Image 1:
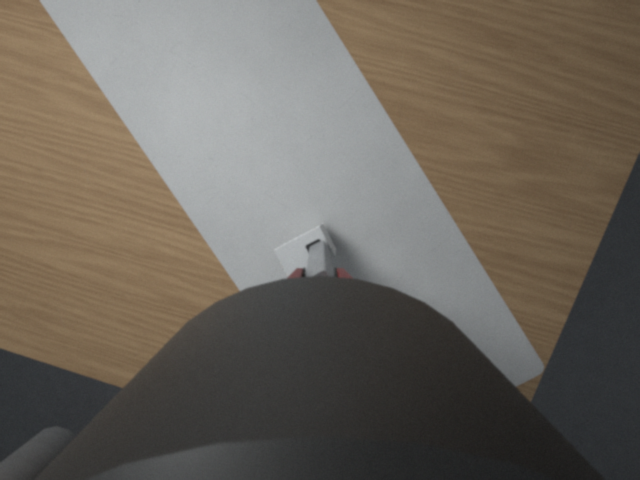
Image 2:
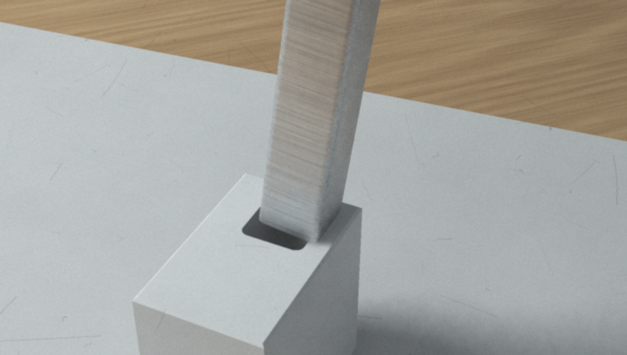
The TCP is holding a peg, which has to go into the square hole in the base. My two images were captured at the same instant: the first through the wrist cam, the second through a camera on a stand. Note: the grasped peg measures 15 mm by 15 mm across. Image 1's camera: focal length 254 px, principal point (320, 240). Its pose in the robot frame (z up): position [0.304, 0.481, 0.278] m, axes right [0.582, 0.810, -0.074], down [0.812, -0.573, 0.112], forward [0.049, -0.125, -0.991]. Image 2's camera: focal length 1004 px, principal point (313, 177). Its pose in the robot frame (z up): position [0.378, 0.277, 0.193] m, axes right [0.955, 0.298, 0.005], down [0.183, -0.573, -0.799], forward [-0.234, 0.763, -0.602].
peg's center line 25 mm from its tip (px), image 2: (314, 126)
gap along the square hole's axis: 1.1 mm
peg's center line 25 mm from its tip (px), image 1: (320, 258)
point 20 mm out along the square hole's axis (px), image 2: (283, 150)
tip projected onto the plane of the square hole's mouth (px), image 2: (300, 217)
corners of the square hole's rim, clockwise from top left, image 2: (270, 194), (330, 212), (300, 252), (238, 232)

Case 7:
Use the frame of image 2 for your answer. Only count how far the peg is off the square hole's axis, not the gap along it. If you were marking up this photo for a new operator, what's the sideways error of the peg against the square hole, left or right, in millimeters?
Right, 3.6 mm

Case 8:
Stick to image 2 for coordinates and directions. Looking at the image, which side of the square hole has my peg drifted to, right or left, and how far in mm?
Right, 3.6 mm

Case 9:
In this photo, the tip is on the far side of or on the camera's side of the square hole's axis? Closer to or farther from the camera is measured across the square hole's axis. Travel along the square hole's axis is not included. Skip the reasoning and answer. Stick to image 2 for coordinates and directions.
far side

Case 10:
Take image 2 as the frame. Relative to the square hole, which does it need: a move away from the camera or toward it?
toward

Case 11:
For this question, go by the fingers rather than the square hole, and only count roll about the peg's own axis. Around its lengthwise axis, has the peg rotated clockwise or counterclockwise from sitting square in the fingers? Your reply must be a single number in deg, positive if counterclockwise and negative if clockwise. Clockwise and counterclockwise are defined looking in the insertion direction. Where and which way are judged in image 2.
28
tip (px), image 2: (300, 213)
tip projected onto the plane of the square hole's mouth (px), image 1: (320, 250)
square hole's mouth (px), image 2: (284, 222)
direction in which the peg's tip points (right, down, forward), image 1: [0.00, -0.21, 0.98]
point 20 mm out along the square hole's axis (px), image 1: (313, 252)
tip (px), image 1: (320, 250)
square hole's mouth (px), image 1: (315, 249)

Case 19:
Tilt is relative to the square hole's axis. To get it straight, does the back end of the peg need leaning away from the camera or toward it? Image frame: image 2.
Away from the camera
